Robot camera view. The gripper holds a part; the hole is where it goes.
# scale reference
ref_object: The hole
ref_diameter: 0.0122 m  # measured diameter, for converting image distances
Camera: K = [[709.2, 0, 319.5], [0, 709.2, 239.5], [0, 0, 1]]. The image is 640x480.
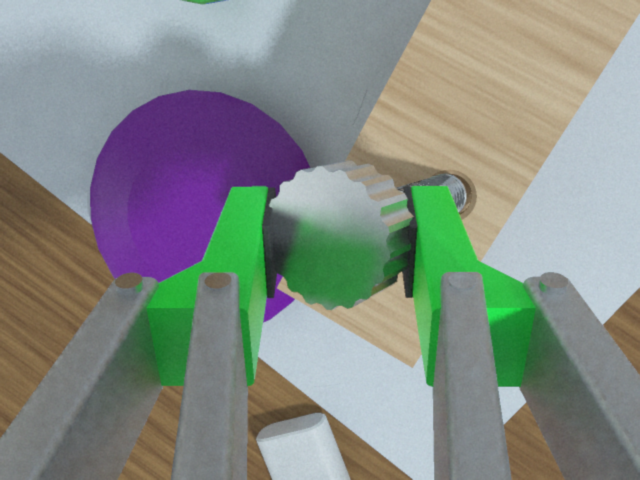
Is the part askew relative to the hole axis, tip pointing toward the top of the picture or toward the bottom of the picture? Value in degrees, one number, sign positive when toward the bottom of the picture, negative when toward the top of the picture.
1
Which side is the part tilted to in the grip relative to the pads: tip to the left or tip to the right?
right
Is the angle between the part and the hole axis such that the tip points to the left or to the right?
right
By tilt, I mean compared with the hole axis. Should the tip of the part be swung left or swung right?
It should be swung left.
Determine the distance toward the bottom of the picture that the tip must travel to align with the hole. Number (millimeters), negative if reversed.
1
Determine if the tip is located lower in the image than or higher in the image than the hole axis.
higher
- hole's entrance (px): (449, 196)
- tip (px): (446, 195)
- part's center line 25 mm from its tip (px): (407, 209)
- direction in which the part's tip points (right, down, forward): [0.53, -0.19, 0.83]
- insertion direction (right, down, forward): [0.23, -0.24, 0.94]
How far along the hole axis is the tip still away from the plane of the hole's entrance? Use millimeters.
Hard to tell when looking along the axis: roughly 0 to 5 mm. A side view would help.
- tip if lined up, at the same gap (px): (448, 197)
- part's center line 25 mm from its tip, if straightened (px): (440, 213)
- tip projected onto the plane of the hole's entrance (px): (446, 193)
